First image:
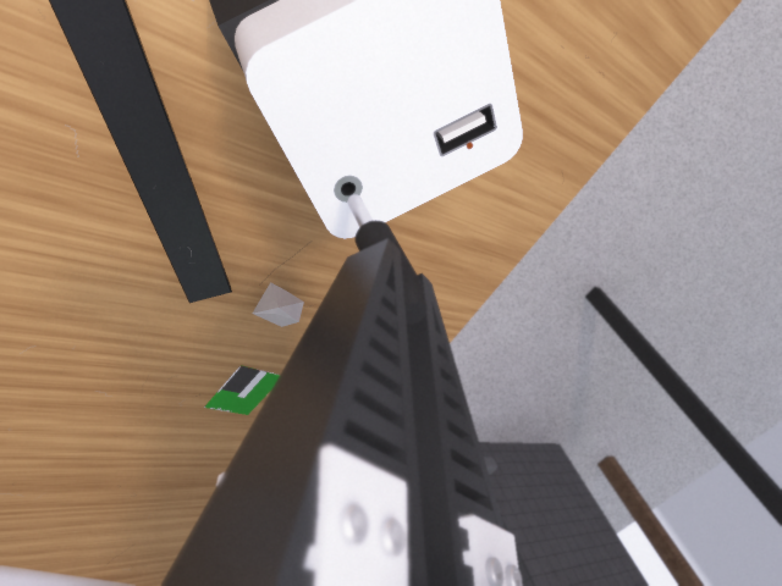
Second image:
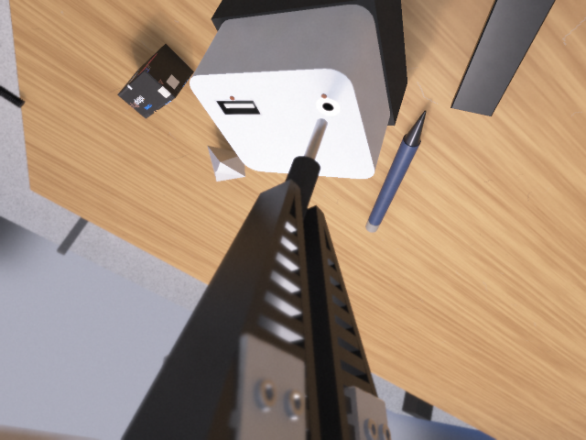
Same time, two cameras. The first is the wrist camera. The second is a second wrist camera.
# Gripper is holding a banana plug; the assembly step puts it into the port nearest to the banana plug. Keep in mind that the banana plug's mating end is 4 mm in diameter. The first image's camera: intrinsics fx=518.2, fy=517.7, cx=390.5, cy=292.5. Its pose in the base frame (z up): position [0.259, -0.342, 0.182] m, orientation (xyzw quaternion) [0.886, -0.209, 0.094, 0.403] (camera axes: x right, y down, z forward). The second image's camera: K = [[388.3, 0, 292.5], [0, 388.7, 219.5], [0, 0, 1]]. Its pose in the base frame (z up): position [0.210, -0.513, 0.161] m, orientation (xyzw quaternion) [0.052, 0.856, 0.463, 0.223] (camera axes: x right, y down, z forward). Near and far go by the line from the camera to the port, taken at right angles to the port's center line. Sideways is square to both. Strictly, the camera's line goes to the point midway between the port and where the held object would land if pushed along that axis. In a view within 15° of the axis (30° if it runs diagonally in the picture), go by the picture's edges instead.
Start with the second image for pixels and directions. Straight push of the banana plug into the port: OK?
Yes. It's lined up and straight, so push it straight in.
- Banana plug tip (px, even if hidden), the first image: (354, 200)
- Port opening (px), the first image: (348, 189)
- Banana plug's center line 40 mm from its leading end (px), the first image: (402, 292)
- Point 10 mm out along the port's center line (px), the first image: (357, 206)
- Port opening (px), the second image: (328, 106)
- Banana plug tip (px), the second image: (322, 121)
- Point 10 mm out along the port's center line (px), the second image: (319, 129)
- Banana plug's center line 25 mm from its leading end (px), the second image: (300, 183)
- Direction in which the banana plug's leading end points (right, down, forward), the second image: [0.31, -0.86, 0.40]
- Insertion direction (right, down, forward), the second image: [0.31, -0.86, 0.40]
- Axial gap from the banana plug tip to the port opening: 6 mm
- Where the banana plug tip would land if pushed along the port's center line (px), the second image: (327, 106)
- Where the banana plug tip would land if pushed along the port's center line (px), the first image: (348, 189)

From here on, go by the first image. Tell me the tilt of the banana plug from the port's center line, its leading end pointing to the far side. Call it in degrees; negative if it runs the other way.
0
